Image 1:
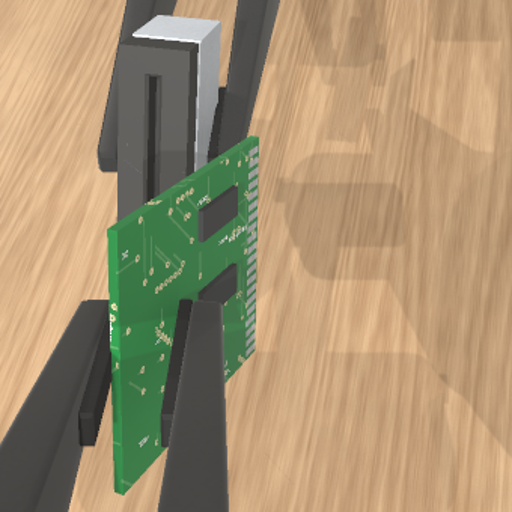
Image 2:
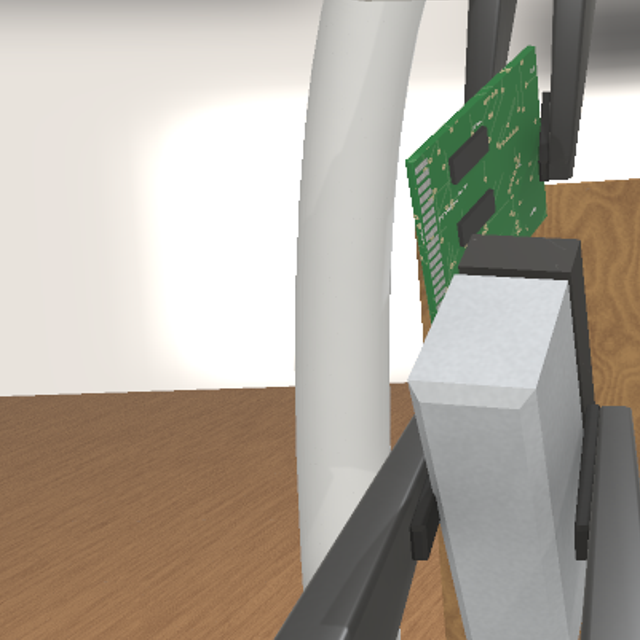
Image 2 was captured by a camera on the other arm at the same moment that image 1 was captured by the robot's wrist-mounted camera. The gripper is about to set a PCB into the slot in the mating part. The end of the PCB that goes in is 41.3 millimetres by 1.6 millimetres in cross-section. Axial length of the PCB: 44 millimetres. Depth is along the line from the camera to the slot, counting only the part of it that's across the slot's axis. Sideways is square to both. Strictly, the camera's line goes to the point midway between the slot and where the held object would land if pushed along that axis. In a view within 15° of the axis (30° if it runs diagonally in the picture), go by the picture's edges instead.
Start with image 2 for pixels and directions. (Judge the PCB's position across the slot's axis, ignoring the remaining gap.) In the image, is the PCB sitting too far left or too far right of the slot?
Left
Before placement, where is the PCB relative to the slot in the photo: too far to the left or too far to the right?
It's too far to the left.
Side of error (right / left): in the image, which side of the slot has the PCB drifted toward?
Left
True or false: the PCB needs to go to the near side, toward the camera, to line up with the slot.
True
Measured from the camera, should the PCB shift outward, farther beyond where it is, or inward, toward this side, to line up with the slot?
Inward
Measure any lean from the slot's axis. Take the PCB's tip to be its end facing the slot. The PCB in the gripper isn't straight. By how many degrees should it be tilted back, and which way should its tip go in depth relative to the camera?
6°, tip toward the camera
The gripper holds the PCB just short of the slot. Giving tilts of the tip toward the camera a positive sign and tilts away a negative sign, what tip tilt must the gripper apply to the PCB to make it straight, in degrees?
+6°
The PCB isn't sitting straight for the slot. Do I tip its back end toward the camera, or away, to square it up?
Away
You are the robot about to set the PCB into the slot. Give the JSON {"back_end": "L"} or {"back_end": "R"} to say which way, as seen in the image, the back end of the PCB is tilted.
{"back_end": "R"}
